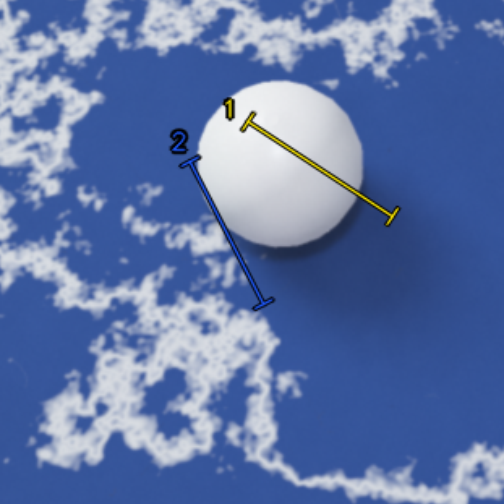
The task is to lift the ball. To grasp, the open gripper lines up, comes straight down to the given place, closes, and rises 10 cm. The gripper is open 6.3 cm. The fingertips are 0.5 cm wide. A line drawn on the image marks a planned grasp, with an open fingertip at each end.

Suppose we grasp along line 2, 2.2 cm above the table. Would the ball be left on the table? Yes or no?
Yes
